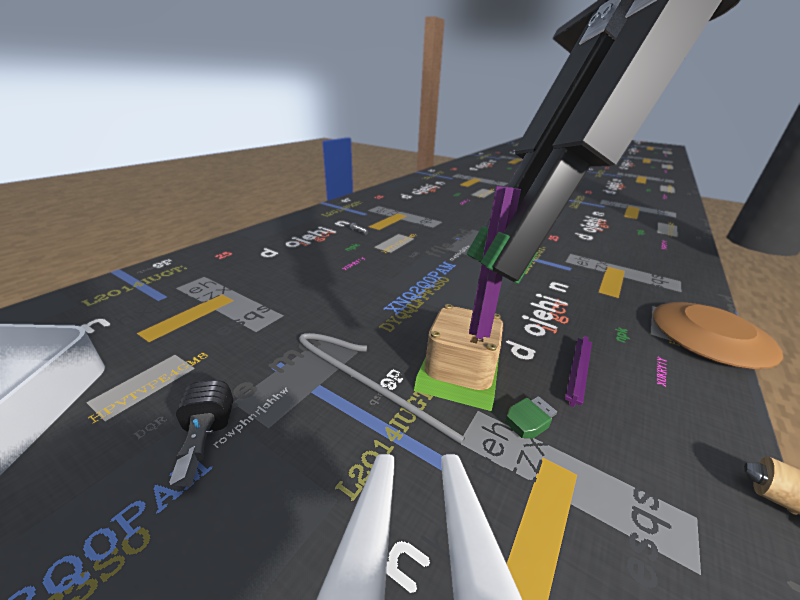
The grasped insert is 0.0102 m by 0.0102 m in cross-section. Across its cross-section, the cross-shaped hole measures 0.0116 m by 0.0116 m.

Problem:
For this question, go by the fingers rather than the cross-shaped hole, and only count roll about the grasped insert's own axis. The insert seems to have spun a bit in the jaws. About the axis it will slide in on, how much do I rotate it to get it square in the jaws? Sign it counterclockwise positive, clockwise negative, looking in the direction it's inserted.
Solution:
18°

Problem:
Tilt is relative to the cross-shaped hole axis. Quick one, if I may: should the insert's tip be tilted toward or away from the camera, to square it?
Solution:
Away

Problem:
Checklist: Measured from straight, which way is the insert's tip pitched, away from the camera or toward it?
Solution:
The tip is pitched 7° toward the camera.

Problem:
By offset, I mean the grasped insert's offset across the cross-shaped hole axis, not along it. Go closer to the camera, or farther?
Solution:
Farther.

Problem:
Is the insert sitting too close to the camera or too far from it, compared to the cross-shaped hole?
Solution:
Too close
